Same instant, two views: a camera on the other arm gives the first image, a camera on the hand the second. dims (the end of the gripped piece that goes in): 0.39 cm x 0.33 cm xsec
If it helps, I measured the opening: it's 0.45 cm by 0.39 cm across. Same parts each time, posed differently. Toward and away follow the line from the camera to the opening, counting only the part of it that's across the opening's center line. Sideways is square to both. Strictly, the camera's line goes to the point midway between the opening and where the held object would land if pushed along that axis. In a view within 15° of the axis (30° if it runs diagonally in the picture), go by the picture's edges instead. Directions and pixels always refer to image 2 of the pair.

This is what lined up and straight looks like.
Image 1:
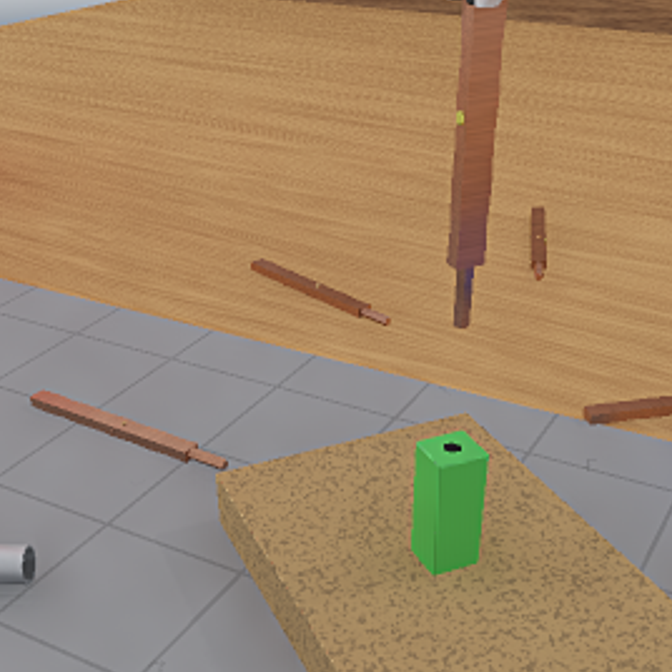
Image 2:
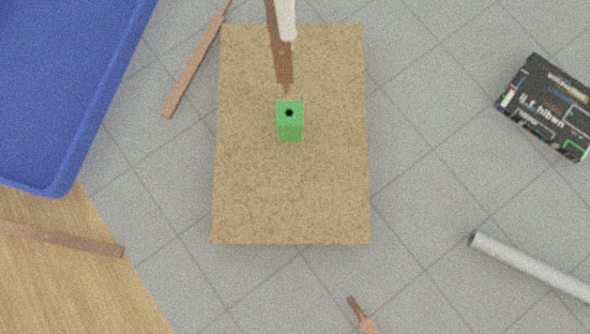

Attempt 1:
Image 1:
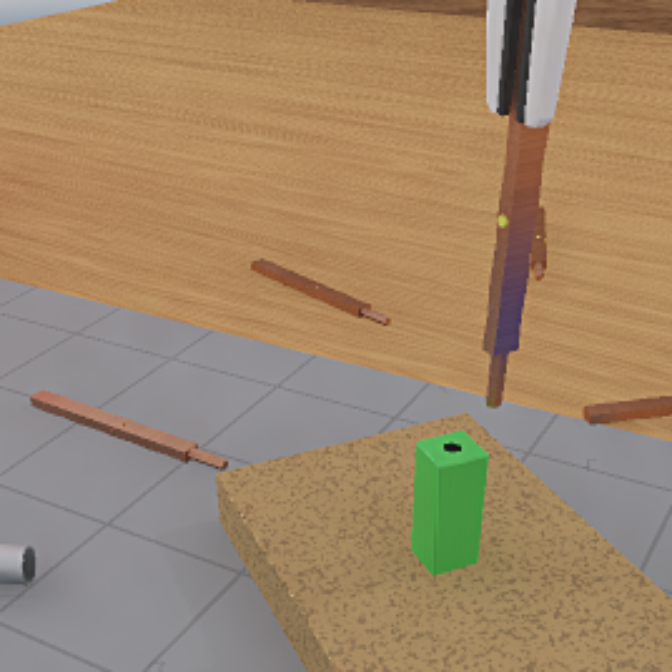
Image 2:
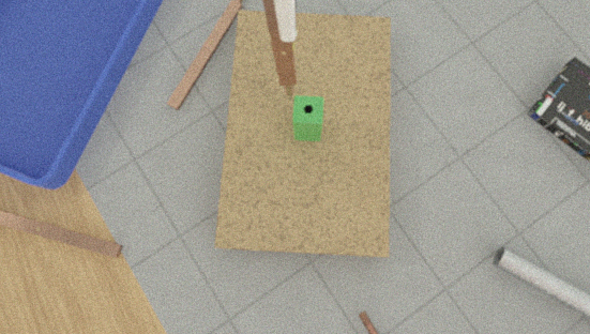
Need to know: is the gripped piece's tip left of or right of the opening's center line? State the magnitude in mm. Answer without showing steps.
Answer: Left, 7.3 mm

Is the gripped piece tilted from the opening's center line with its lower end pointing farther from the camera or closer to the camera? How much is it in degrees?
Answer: Closer, 1°

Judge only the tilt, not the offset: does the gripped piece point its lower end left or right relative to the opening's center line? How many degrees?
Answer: Right, 1°
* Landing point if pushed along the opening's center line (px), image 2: [290, 101]
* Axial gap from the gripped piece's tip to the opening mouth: 10.8 mm

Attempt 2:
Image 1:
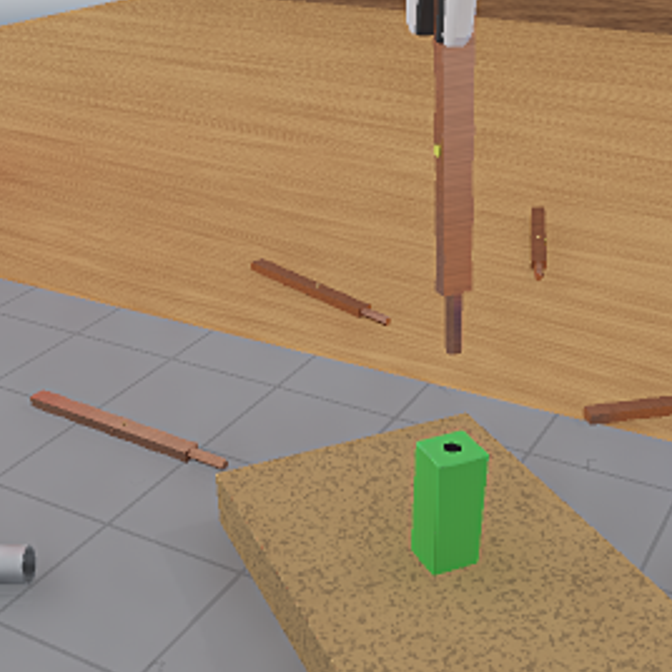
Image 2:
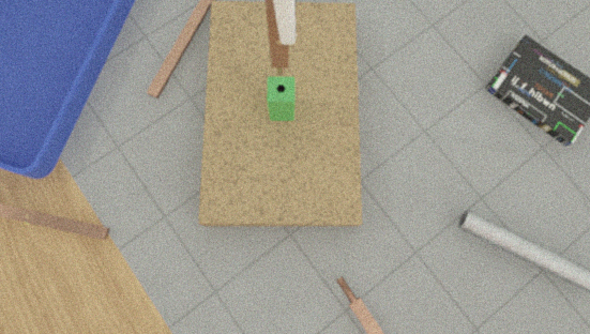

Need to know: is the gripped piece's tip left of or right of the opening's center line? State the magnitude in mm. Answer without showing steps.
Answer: Right, 0.2 mm

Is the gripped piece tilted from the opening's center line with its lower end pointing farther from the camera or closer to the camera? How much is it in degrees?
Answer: Farther, 6°

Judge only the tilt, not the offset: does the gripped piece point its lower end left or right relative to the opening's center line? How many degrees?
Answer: 0°
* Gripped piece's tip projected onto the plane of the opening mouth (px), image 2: [281, 91]
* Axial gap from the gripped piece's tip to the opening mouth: 22.9 mm

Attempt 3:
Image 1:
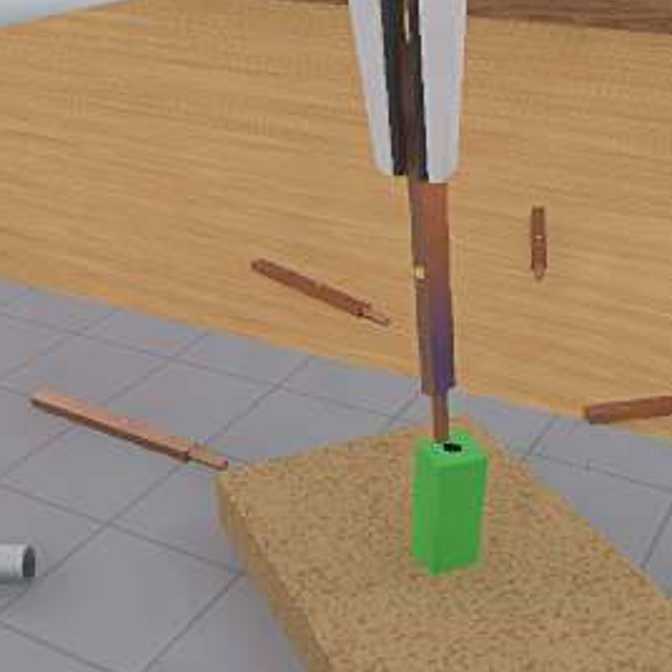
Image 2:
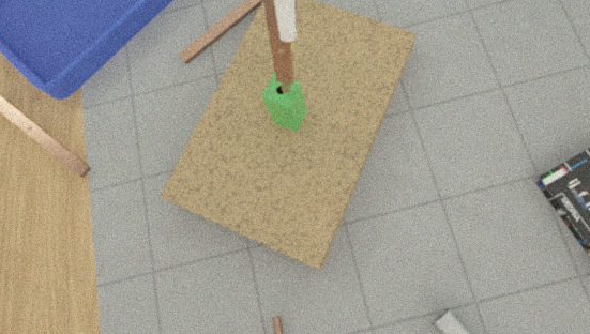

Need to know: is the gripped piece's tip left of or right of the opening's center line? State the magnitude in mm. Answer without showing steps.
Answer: Right, 2.1 mm

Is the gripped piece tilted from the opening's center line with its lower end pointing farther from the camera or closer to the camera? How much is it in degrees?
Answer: Farther, 5°

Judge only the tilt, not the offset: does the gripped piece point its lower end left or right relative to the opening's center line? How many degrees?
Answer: Left, 4°
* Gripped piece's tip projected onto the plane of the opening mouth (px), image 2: [287, 92]
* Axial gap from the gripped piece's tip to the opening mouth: 2.5 mm

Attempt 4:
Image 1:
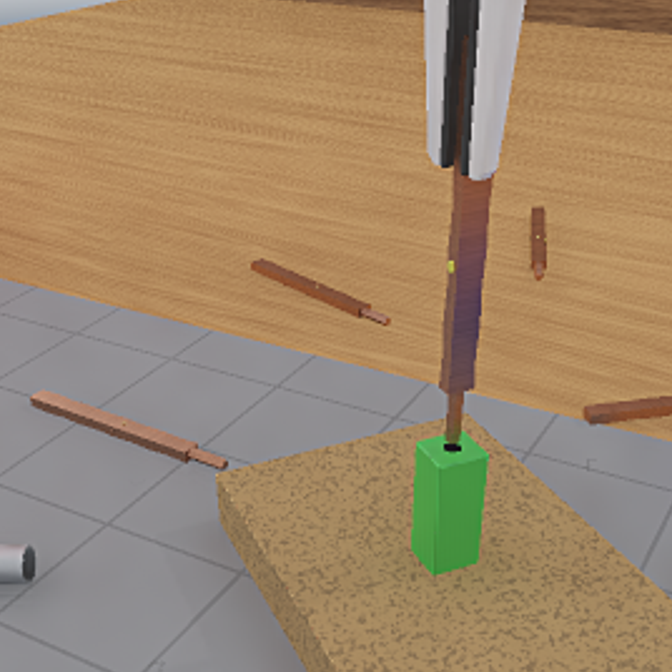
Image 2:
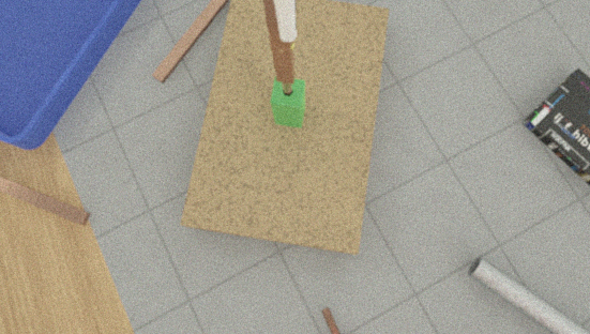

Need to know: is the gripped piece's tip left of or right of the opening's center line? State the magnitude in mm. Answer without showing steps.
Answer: Left, 0.1 mm

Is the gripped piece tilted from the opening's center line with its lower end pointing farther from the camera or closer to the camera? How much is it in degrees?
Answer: 0°

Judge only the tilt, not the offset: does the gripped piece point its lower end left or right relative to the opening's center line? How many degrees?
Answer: 0°
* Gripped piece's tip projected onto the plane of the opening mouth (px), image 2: [287, 91]
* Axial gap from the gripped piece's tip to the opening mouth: 1.8 mm

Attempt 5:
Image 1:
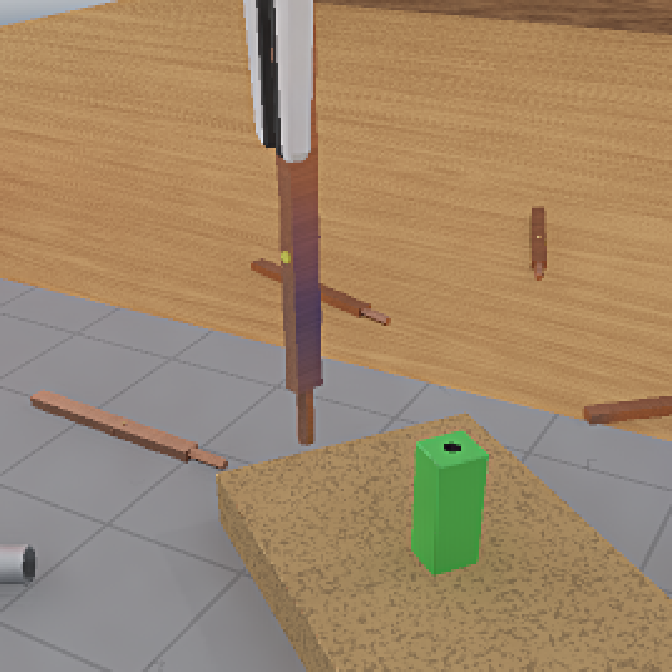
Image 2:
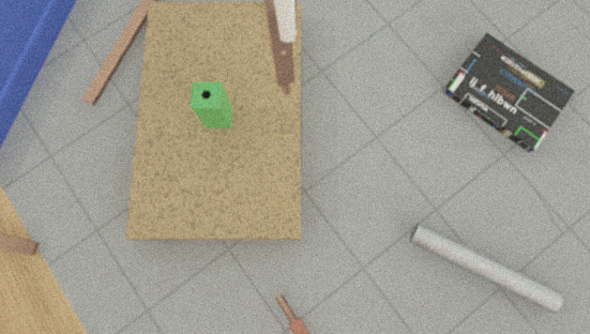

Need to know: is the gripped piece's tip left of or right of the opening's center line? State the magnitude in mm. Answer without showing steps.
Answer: Right, 31.4 mm

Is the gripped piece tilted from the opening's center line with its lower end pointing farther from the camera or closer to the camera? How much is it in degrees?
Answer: 0°

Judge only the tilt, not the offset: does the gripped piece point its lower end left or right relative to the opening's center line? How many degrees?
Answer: 0°
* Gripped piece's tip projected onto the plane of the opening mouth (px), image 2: [287, 99]
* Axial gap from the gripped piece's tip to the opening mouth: 9.3 mm
